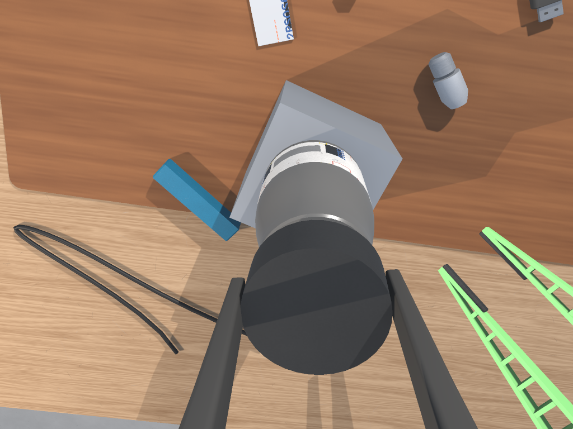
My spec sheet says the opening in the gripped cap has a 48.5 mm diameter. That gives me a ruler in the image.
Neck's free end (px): [316, 268]
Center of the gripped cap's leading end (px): [316, 280]
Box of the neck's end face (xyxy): [259, 216, 373, 315]
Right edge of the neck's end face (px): [373, 267]
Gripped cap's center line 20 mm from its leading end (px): [315, 311]
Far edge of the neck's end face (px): [317, 316]
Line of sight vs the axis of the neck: 30°
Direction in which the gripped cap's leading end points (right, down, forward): [0.07, -0.39, 0.92]
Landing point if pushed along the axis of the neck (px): [316, 268]
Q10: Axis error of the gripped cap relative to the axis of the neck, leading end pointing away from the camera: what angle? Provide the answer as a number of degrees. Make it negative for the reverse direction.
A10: 0
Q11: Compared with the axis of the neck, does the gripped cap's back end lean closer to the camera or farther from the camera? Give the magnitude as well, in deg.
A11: 0°
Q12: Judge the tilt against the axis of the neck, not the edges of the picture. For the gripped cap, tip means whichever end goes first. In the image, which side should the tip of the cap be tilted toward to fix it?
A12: Left
